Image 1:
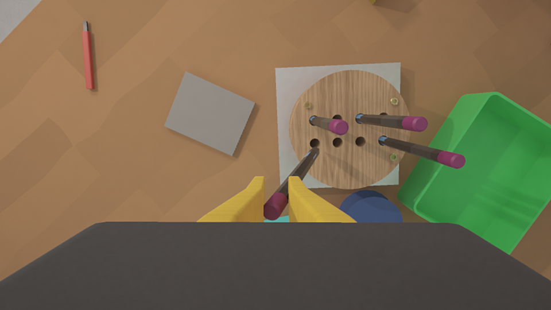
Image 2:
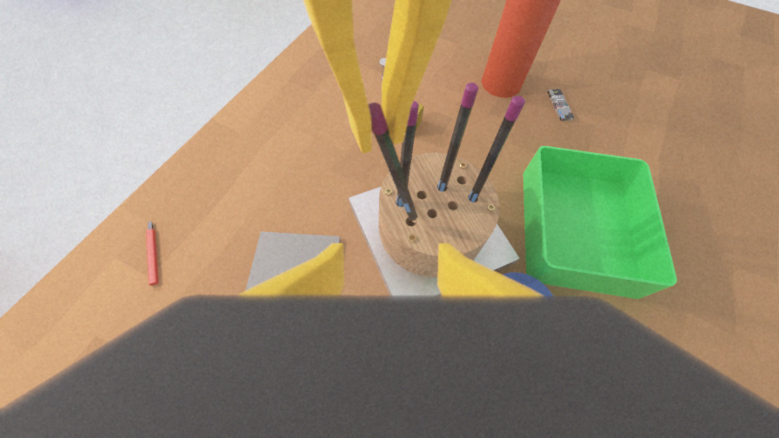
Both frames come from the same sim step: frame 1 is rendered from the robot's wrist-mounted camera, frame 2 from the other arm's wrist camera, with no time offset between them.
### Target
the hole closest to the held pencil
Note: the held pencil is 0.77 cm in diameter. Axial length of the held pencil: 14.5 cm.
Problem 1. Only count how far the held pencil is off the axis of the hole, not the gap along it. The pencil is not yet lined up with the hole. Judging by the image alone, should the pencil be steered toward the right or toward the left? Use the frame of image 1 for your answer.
Toward the left
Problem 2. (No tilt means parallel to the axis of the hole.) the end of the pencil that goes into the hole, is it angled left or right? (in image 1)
right
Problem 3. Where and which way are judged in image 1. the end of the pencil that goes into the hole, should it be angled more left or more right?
left
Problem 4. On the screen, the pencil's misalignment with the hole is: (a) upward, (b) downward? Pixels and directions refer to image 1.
(b) downward
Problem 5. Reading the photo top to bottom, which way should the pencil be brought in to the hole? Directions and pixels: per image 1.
Toward the top
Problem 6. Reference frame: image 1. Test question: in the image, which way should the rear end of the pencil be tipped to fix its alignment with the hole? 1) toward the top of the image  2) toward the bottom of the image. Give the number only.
1
